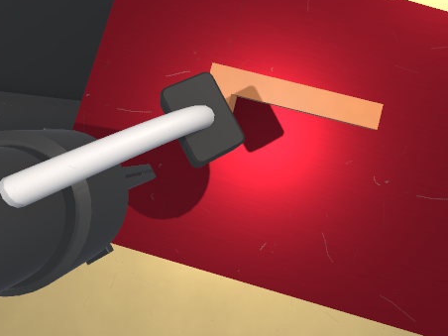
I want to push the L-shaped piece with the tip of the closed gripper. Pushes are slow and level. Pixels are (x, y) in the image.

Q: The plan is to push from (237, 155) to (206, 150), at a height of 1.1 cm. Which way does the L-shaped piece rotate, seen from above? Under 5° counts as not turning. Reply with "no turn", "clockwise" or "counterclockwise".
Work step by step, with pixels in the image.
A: In the image, it goes mostly left.
The center of mass is at (273, 103).
The push's line passes below the center of mass.
Pushing left, below the center of mass, turns it clockwise.
Answer: clockwise
